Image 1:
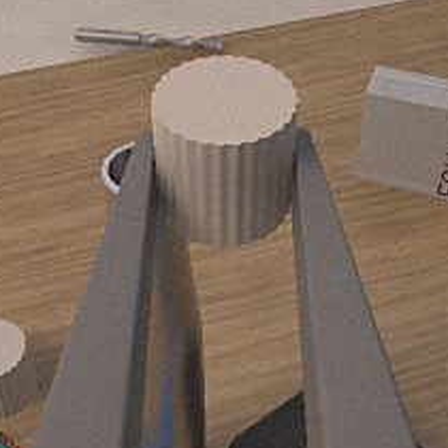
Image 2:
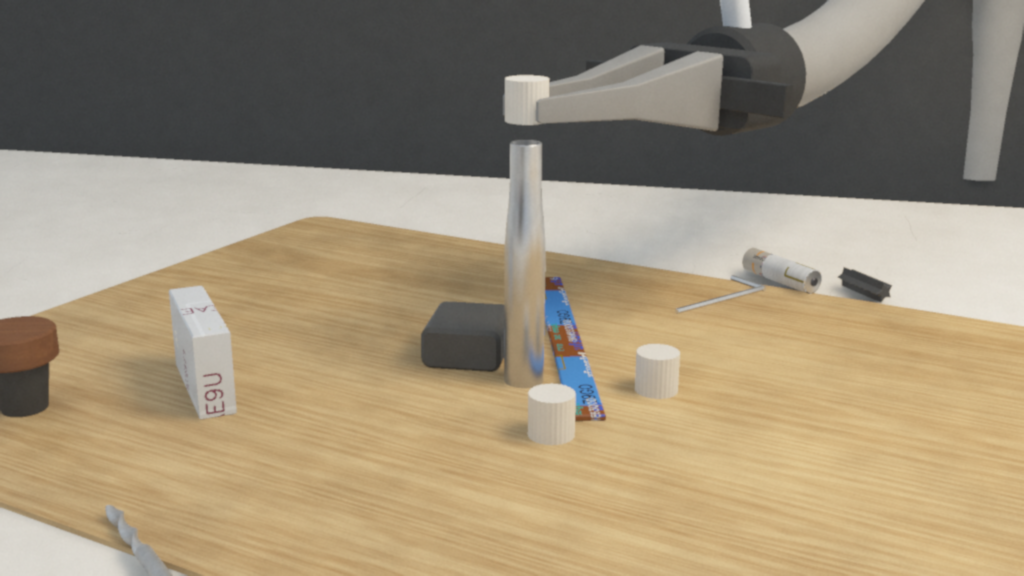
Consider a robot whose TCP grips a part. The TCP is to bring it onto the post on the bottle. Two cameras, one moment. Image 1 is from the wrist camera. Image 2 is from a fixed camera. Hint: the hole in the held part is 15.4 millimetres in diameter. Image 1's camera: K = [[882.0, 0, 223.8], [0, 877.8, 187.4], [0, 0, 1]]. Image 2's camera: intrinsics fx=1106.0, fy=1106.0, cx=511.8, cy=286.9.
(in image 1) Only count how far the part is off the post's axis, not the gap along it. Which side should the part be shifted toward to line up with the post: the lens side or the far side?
the far side

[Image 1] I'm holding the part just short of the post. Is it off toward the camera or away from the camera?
It's off toward the camera.

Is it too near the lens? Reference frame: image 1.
Yes

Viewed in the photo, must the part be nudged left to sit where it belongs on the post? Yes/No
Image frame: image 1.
Yes
